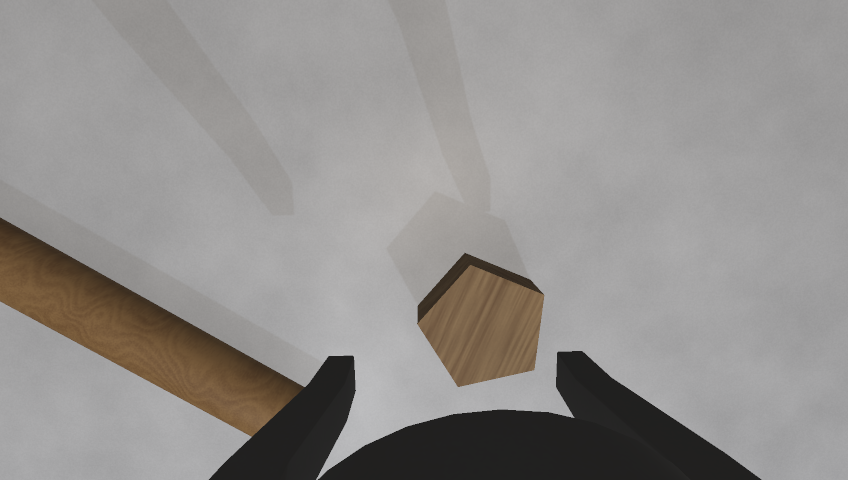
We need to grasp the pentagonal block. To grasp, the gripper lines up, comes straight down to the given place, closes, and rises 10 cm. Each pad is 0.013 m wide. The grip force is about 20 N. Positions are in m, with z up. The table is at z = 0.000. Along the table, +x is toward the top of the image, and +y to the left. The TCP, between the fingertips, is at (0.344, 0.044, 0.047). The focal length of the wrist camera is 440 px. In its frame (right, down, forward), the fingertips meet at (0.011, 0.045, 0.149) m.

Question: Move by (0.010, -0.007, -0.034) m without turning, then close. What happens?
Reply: It's held firmly, and lifts cleanly.

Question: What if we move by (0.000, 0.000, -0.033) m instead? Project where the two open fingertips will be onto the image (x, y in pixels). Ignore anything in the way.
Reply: (366, 335) and (532, 332)

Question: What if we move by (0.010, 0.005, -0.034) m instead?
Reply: (353, 310) and (520, 307)

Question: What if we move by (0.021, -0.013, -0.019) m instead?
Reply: (395, 295) and (578, 291)

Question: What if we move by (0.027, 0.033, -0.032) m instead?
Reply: (282, 273) and (453, 269)
